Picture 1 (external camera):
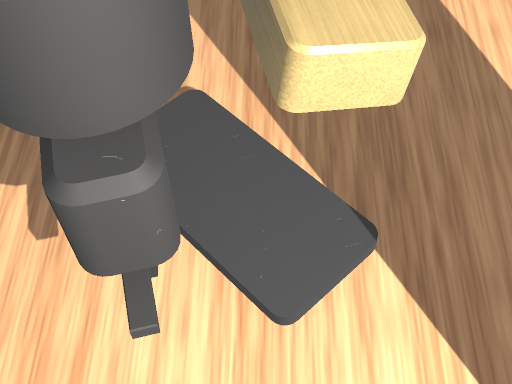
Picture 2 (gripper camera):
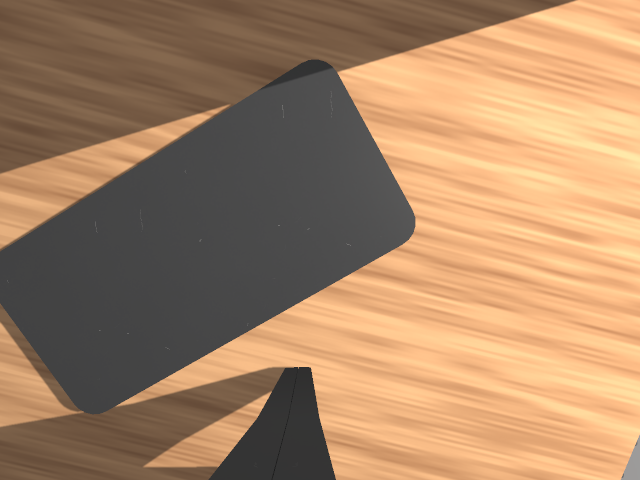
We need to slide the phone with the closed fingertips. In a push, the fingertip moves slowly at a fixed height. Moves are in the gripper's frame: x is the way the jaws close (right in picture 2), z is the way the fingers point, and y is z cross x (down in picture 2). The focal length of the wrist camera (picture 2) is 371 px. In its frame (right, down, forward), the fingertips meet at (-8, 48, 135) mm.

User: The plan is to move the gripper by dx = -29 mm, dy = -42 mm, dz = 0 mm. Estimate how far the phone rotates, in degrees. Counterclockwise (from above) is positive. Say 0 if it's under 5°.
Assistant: 0

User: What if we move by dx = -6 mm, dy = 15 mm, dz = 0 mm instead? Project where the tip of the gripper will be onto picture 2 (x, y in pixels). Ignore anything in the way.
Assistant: (282, 409)
